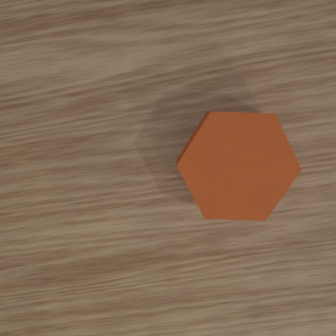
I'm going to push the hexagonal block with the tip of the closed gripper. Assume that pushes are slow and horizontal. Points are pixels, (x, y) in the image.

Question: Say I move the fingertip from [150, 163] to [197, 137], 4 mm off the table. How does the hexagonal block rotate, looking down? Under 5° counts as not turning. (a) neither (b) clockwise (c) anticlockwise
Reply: b
